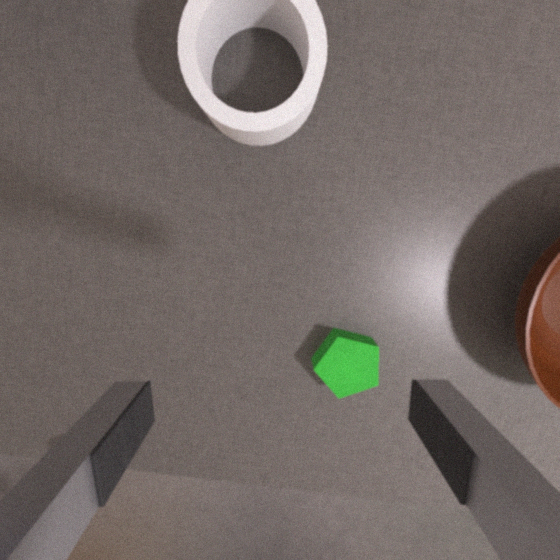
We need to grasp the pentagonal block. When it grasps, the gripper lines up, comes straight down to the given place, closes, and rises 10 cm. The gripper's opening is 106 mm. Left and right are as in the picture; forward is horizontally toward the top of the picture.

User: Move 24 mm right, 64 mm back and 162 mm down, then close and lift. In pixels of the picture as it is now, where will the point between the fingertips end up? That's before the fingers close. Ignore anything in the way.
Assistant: (305, 357)

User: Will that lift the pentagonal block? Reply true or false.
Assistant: false

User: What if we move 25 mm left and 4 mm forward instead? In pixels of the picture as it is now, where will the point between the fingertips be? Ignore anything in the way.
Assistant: (221, 393)

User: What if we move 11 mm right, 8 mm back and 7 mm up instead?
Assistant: (309, 429)
